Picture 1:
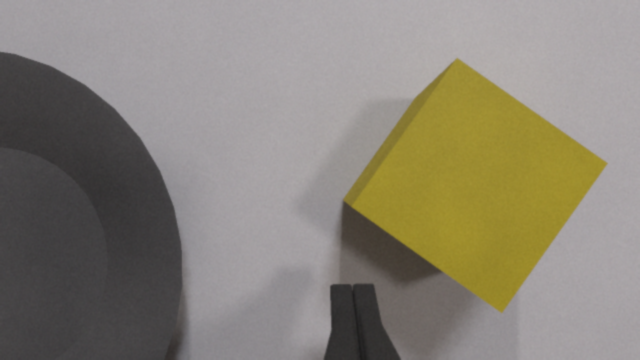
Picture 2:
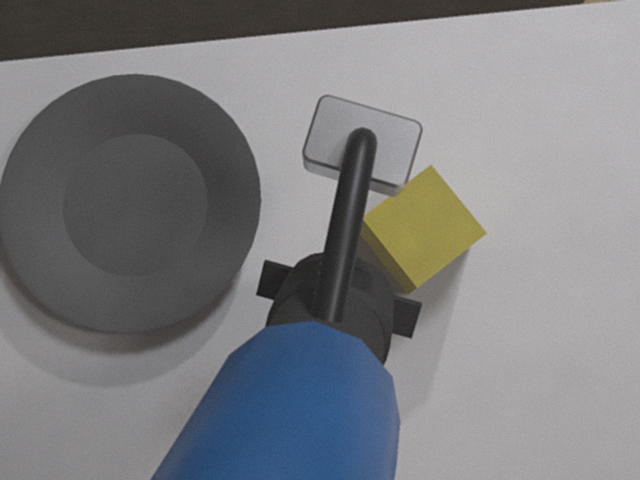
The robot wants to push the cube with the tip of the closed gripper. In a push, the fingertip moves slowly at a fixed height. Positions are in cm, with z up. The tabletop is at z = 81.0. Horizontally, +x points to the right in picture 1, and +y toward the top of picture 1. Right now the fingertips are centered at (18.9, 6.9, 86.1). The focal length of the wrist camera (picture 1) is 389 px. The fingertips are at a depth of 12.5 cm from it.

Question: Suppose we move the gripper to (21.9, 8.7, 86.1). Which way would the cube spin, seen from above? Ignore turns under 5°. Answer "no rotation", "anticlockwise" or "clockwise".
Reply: anticlockwise

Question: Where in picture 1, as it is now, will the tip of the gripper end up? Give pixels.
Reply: (446, 237)

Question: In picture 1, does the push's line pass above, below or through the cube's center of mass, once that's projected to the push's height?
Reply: Below it

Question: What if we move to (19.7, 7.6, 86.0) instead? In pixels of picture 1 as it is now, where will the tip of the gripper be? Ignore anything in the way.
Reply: (377, 271)

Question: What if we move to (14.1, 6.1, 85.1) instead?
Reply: (212, 308)

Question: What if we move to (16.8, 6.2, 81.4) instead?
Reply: (298, 278)

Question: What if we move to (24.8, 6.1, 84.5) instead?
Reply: (512, 303)

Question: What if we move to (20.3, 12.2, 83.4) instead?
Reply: (384, 138)

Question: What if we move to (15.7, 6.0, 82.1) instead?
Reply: (270, 287)
